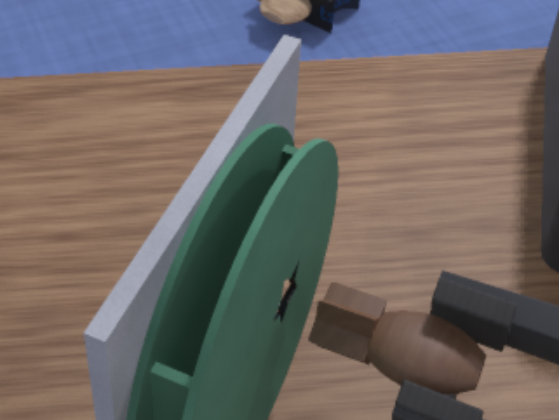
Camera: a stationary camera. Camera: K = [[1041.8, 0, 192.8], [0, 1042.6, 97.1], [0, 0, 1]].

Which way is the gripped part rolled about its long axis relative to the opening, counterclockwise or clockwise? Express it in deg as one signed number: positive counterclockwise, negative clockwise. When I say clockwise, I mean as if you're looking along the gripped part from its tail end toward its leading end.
-3
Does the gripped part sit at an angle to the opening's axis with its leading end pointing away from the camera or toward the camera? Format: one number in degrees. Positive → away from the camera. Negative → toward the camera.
2
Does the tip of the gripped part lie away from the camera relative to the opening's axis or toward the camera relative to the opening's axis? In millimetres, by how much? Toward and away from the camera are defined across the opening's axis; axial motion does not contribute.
Hard to tell from this view: probably between 3.0 mm away and 14.0 mm away. I'd look again from closer, or from another side.
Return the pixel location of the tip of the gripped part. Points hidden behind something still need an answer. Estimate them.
(320, 315)
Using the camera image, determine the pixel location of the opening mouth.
(287, 294)
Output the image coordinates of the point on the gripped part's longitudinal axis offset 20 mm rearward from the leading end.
(386, 338)
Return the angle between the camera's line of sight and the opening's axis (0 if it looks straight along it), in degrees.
79°
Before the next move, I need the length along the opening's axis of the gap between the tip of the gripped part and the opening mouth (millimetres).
9.9 mm
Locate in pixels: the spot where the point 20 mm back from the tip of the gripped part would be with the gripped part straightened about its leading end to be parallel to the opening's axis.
(386, 340)
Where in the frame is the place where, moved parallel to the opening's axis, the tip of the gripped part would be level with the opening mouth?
(288, 303)
